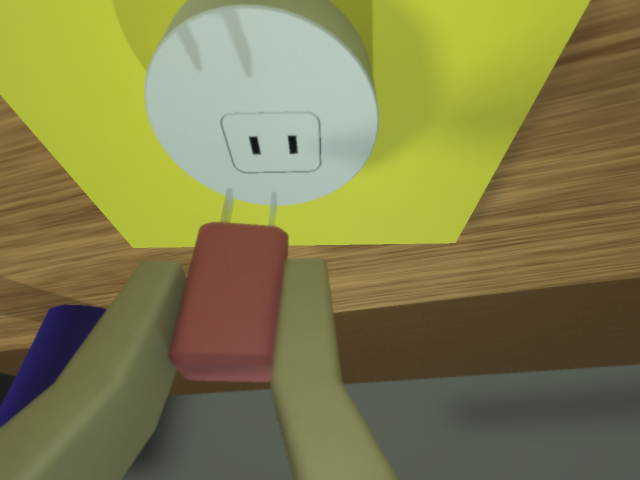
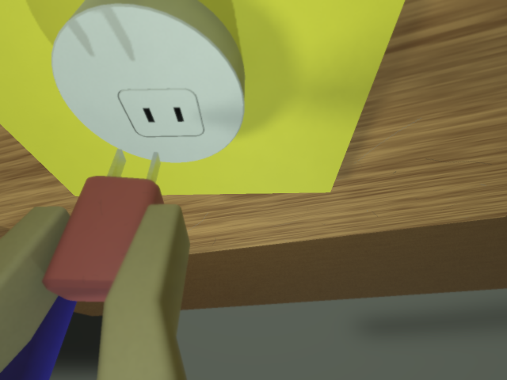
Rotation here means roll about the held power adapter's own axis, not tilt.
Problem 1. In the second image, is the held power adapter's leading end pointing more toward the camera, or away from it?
Away
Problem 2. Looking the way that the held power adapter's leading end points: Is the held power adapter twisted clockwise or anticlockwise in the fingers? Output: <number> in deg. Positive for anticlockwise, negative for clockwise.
-8
